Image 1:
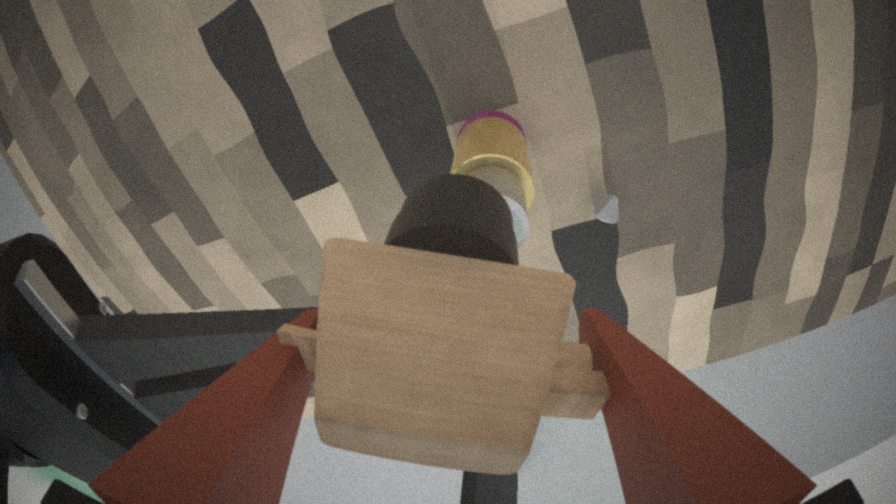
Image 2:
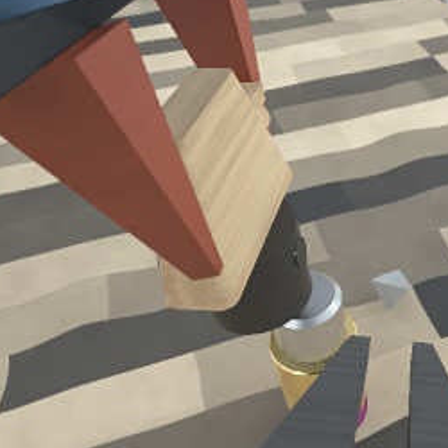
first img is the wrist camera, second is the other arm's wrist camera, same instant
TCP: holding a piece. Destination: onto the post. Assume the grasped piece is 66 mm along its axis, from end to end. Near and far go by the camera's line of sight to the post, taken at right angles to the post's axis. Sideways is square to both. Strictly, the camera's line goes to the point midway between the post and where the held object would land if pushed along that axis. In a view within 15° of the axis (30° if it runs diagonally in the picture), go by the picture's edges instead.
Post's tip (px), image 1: [489, 231]
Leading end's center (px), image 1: [455, 225]
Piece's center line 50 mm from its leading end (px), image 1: [432, 373]
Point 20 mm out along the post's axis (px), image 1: [488, 273]
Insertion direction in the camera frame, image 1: [0.11, -0.62, 0.78]
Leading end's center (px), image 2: [261, 293]
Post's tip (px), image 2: [303, 294]
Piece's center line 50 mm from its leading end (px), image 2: [209, 159]
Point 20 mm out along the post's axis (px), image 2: [293, 252]
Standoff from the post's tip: 12.0 mm
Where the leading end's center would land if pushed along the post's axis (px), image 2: [269, 318]
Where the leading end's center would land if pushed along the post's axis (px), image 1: [459, 203]

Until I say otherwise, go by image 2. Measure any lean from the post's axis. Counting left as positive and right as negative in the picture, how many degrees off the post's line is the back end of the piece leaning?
3°

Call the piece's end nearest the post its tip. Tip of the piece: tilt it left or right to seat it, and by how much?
Left by 3°

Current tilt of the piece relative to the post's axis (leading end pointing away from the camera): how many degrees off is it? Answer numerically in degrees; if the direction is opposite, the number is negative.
-1

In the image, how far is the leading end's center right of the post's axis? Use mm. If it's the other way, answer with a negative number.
-12.4

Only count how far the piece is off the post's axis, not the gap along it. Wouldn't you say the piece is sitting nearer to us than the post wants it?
Yes

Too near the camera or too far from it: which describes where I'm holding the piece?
Too near the camera.

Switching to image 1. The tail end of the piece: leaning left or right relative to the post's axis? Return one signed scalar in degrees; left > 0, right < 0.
0
